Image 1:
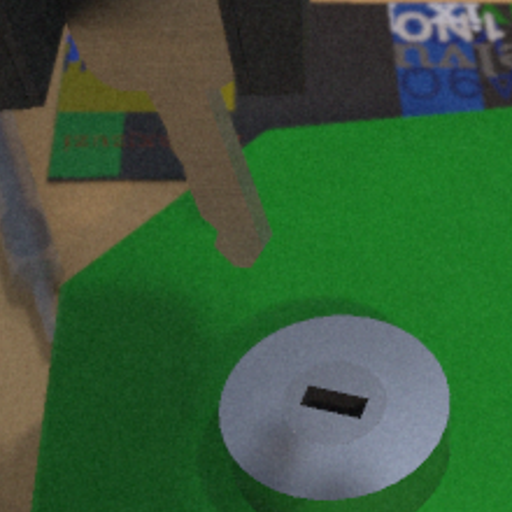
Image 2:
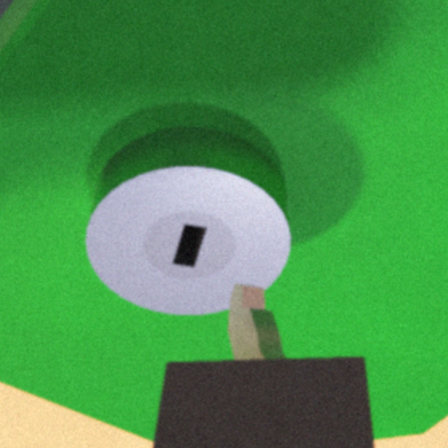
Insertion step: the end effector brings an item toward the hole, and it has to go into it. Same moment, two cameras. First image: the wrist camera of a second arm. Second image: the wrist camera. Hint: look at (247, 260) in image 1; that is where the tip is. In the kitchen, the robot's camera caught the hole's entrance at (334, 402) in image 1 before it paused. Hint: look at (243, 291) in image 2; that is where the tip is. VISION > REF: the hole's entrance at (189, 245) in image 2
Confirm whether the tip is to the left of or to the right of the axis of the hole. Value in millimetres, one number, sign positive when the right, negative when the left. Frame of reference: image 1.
-7.5
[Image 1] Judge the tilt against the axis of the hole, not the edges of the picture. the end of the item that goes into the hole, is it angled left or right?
right
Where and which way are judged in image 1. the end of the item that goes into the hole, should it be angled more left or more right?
left
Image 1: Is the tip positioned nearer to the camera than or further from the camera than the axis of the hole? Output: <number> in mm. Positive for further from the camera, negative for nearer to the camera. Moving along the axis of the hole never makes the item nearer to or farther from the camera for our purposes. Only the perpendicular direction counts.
9.8
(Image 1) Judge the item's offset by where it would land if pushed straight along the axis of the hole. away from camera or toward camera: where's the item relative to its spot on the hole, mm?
away from camera, 9.8 mm
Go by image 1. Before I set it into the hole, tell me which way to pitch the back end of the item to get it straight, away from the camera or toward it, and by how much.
Toward the camera by 11°
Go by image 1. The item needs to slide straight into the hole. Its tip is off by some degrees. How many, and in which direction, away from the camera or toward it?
11 degrees, toward the camera.
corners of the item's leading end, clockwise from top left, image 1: (244, 252), (260, 253), (251, 267), (234, 266)
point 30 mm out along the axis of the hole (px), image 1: (309, 235)
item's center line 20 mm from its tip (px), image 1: (191, 115)
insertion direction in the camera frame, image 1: [0.05, 0.61, 0.79]
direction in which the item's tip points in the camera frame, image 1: [0.22, 0.72, 0.66]
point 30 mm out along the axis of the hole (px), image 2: (178, 424)
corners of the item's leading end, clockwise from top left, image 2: (235, 282), (256, 285), (251, 300), (230, 298)
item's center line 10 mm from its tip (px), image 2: (257, 344)
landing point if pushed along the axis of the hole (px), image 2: (241, 195)
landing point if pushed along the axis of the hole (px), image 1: (268, 355)
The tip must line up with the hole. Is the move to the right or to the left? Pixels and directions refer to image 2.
left
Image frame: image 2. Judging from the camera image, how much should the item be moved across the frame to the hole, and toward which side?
7.4 mm toward the left
